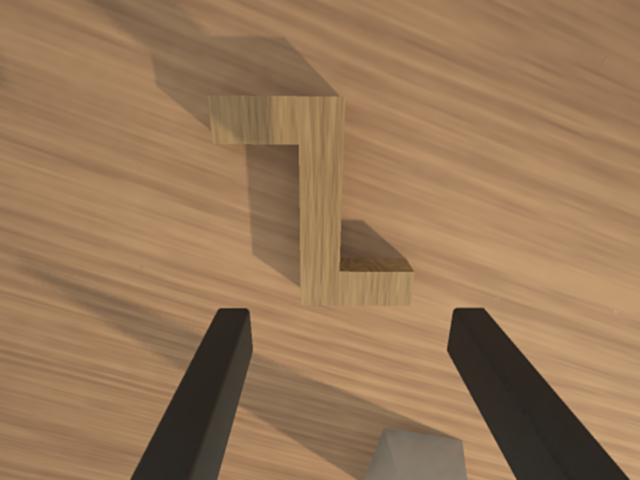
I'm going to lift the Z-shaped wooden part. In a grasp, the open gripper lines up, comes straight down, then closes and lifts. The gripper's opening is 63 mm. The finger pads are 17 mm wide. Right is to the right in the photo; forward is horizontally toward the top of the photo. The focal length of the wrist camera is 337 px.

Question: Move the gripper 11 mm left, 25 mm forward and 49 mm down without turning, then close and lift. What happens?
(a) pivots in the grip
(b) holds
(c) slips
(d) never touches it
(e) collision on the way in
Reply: b

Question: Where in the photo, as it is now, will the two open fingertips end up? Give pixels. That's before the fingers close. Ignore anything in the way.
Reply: [242, 211] and [388, 211]

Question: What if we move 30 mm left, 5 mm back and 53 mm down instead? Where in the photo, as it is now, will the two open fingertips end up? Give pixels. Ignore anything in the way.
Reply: [210, 270] and [343, 270]

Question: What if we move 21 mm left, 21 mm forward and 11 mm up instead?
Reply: [161, 287] and [393, 286]

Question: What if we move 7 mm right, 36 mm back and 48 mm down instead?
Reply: [289, 332] and [416, 332]

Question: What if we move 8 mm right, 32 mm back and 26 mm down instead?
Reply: [287, 355] and [434, 354]

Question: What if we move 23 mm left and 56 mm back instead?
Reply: [202, 453] and [367, 452]

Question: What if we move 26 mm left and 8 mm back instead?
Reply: [175, 347] and [366, 346]

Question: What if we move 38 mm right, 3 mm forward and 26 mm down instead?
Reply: [362, 282] and [522, 282]

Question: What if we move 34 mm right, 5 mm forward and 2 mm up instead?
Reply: [357, 318] and [558, 317]
